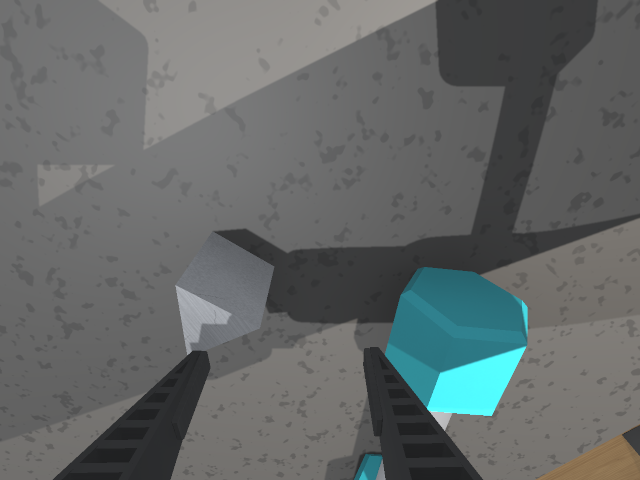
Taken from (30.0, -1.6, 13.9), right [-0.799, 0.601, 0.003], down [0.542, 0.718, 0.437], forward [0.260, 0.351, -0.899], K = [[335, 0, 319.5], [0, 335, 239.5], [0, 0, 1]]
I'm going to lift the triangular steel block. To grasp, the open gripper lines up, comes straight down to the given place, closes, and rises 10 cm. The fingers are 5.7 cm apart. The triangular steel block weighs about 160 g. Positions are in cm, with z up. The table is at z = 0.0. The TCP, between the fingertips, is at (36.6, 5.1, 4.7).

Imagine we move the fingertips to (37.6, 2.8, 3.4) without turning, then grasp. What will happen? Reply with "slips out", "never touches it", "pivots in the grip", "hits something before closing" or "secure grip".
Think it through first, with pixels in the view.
Open fingertips: (157, 310) and (304, 307)
Their height above the table: 3.4 cm
Way in: clear.
The fingers overlap it by 1.0 cm from their tips.
Width at the pads: 2.7 cm
Once gripped, the pads press on it head-on.
Weight: about 160 g
Center of mass: (223, 290), 0.5 cm horizontally from the middle of where it's gripped
The pads can hold that.
Answer: secure grip
